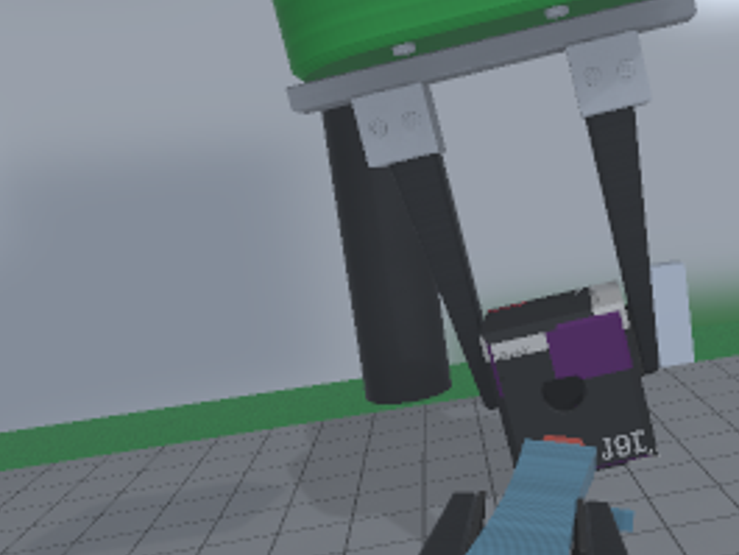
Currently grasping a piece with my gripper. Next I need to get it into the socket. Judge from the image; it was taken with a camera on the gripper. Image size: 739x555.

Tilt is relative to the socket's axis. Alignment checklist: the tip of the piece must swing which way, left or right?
left

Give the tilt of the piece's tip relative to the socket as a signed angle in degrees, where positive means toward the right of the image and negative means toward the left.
+6.8°

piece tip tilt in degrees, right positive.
6.8

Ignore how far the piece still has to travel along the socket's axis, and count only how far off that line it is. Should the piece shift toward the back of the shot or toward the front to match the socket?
Toward the front

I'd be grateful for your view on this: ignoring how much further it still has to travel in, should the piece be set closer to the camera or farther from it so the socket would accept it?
closer

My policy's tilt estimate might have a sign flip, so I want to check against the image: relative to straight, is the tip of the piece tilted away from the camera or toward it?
The tip is tilted away from the camera.

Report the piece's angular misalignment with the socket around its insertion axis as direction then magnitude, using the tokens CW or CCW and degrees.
CW 17.8
